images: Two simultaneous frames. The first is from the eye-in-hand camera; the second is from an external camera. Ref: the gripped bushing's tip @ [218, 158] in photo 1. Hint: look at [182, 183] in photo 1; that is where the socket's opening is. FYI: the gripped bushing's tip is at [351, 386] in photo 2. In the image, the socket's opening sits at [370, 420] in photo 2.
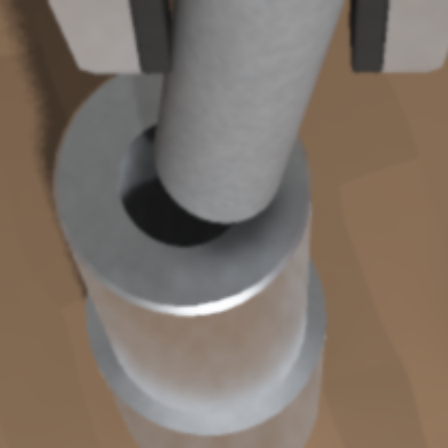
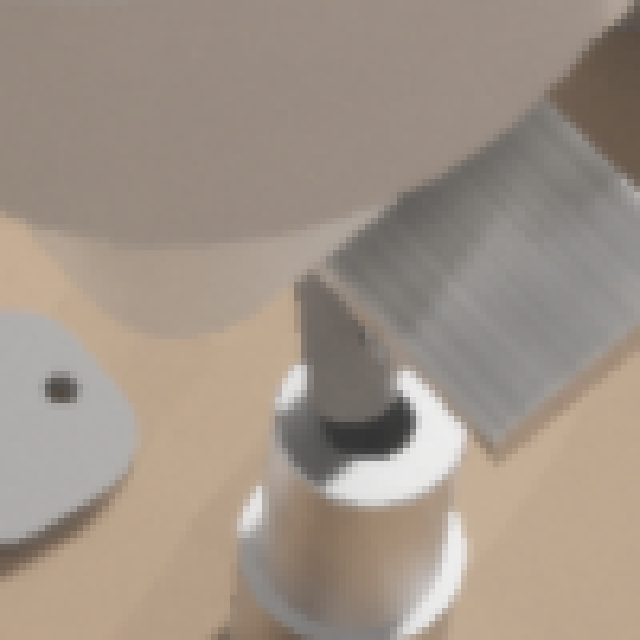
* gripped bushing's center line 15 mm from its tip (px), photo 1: [250, 27]
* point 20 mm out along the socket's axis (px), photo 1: [151, 10]
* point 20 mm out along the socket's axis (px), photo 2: [386, 314]
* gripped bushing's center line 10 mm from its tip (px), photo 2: [346, 322]
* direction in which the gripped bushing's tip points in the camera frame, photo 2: [0.12, 0.59, 0.80]
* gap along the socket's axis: 3.0 mm
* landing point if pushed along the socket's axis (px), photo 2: [349, 401]
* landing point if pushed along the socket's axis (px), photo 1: [221, 179]
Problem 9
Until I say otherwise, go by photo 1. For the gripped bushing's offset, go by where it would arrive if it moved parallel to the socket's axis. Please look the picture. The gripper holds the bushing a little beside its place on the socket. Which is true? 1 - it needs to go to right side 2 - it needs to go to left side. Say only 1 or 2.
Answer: 2
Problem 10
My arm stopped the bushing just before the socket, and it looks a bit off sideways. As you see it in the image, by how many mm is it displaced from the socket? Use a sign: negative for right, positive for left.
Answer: -2.9 mm
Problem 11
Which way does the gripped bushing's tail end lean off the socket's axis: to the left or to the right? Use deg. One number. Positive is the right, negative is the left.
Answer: +11
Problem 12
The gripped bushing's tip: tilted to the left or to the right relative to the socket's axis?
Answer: left
